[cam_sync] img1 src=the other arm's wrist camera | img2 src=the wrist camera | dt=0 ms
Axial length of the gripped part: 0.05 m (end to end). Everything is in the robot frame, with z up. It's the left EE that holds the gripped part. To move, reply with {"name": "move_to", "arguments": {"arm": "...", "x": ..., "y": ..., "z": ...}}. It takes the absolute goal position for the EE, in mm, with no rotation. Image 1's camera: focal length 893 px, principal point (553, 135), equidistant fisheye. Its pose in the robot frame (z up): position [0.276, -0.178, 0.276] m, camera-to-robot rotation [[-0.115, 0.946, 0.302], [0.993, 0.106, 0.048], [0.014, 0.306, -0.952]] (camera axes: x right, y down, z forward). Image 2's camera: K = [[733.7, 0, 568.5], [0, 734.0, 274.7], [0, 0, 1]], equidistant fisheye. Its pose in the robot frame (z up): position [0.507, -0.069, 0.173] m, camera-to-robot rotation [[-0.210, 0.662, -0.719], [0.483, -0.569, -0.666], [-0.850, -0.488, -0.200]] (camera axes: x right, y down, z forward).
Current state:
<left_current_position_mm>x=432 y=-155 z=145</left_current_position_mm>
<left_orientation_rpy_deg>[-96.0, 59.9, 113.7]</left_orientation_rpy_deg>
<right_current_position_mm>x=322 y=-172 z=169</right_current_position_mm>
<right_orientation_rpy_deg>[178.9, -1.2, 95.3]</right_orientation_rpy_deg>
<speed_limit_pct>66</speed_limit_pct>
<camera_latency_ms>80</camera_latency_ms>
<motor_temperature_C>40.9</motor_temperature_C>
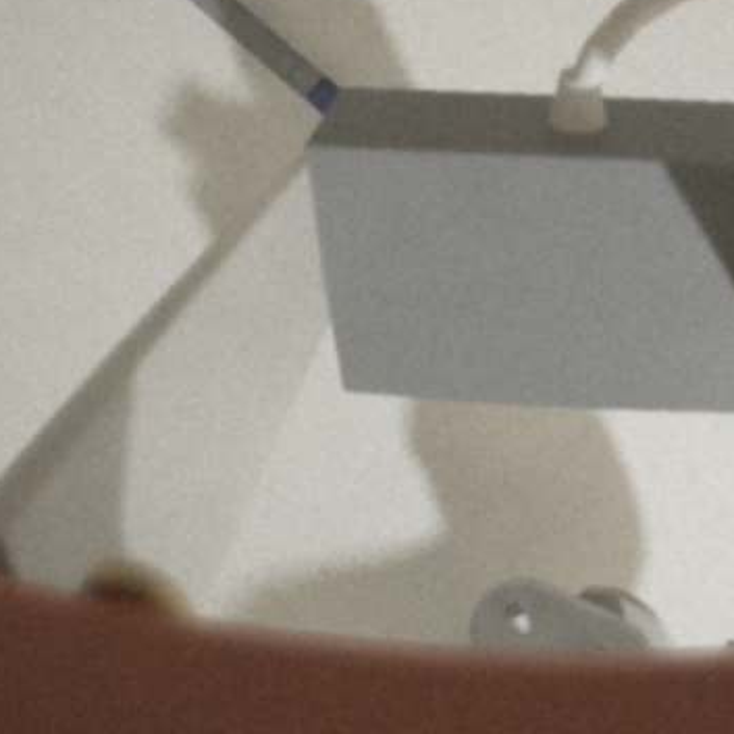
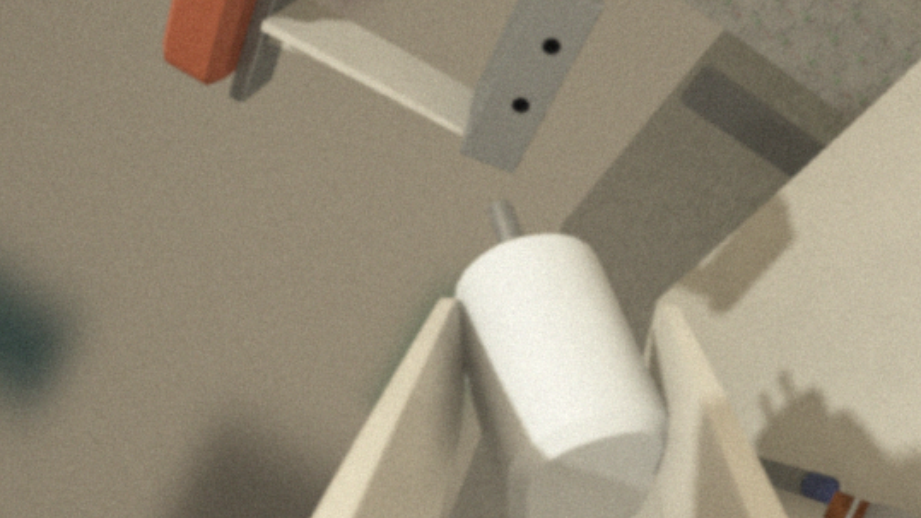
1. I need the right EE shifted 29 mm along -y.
{"name": "move_to", "arguments": {"arm": "right", "x": 322, "y": -201, "z": 169}}
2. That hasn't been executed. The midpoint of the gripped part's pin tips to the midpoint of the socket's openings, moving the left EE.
{"name": "move_to", "arguments": {"arm": "left", "x": 364, "y": -162, "z": 154}}
